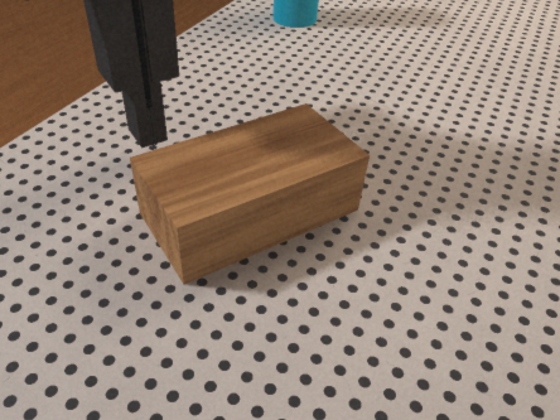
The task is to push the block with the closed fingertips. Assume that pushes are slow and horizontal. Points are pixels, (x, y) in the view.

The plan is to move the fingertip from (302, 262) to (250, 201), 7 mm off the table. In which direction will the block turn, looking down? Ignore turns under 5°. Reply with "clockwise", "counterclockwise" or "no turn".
no turn
